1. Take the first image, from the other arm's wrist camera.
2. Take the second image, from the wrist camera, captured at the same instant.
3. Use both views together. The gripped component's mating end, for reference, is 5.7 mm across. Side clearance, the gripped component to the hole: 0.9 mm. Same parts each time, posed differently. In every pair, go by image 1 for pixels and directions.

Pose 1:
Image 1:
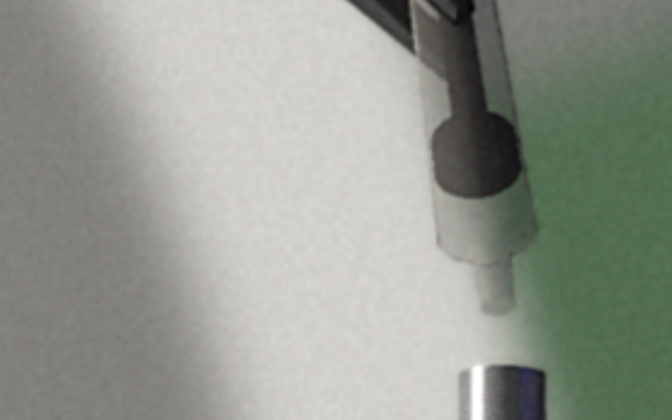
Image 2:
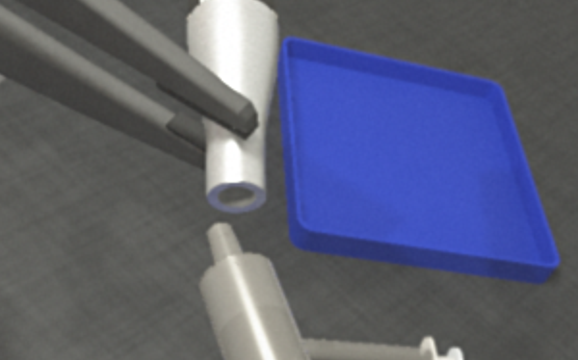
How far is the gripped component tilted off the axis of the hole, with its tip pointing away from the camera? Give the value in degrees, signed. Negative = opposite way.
-16
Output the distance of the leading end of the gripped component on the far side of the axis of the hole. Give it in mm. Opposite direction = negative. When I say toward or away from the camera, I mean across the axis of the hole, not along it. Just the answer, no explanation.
-3.4
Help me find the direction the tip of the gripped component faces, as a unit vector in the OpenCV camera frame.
[0.15, 0.76, -0.64]
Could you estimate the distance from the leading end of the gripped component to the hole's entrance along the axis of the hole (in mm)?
7.9 mm

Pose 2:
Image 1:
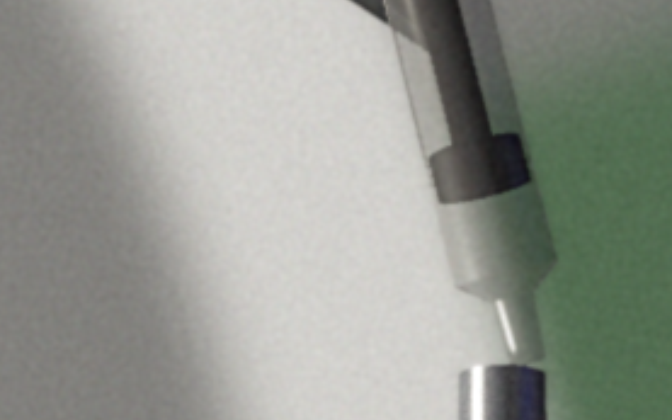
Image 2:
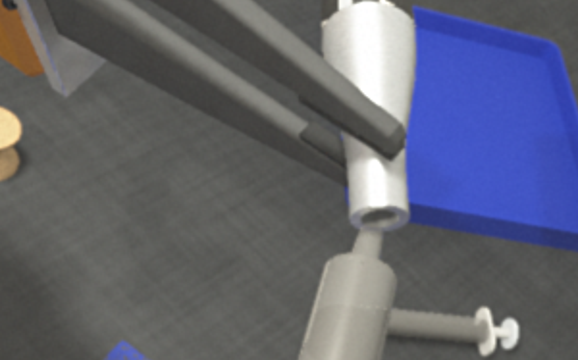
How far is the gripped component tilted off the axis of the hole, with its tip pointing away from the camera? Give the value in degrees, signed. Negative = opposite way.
15
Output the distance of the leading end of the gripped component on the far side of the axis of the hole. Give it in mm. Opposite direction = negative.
-1.3
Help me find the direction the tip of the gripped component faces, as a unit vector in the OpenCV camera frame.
[0.25, 0.96, -0.15]
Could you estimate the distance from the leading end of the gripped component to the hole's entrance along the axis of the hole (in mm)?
1.1 mm
